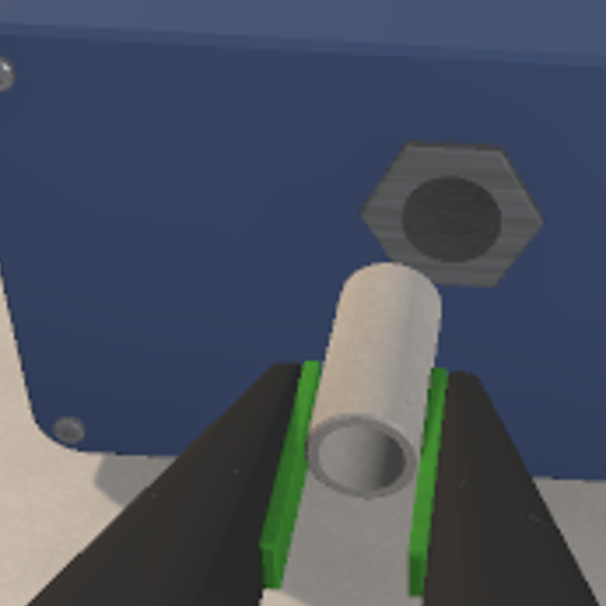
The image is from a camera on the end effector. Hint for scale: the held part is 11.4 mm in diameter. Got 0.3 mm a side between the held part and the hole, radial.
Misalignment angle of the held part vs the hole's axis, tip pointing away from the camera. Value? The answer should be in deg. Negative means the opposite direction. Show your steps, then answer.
Tip at [391, 305]
20 mm back along its center line: [368, 422]
If it were straight, that would be at [371, 420]
The difference has a component of 2.3 px further from the camera
At about 7.5 px/mm, that's 2.3 / 7.5 = 0.3 mm
Its tail end leans asin(0.3 / 20) = 1° that way, so its tip points nearer to the camera
Final answer: -1
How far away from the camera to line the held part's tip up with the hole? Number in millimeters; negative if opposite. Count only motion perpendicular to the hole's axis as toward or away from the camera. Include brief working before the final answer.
Tip at [391, 305], hole at [451, 221]
Gap along the axis ≈ 15.0 mm
Pushed straight in, it lands at [403, 233]
Its miss has a component of 19.0 px further from the camera
Scale that way ≈ 7.04 px/mm
Offset = 19.0 / 7.04 = 2.7 mm
Final answer: -2.7
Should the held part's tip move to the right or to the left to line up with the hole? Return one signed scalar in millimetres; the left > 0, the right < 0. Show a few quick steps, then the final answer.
Tip at [391, 305], hole at [451, 221]
Gap along the axis ≈ 15.0 mm
Pushed straight in, it lands at [403, 233]
Its miss has a component of 46.2 px to the left
Scale that way ≈ 8.32 px/mm
Offset = 46.2 / 8.32 = 5.6 mm
Final answer: -5.6
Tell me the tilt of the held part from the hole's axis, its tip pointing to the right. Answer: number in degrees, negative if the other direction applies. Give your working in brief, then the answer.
Tip at [391, 305]
20 mm back along its center line: [368, 422]
If it were straight, that would be at [371, 420]
The difference has a component of 2.8 px to the left
At about 9.96 px/mm, that's 2.8 / 9.96 = 0.3 mm
Its tail end leans asin(0.3 / 20) = 1° that way, so its tip points to the right
Final answer: 1
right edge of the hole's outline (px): [501, 228]
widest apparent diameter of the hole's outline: 101 px
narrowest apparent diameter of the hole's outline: 85 px
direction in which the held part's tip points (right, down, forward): [0.06, -0.63, 0.77]
